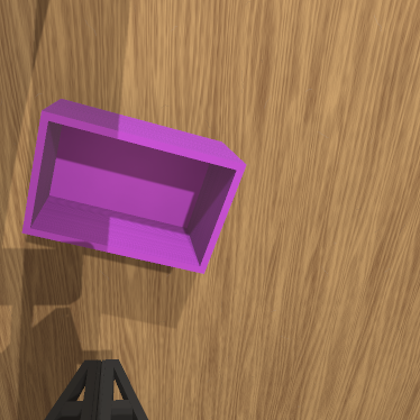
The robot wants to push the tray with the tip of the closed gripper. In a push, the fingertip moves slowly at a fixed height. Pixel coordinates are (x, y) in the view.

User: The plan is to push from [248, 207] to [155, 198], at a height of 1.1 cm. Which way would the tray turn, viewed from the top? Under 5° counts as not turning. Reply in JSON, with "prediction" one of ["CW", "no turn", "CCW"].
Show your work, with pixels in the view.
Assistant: In the view, it goes mostly left.
The center of mass is at [130, 181]. Projected to the push's height, it's at [130, 175].
The push's line passes below the center of mass.
Pushing left, below the center of mass, turns it clockwise.
Answer: {"prediction": "CW"}
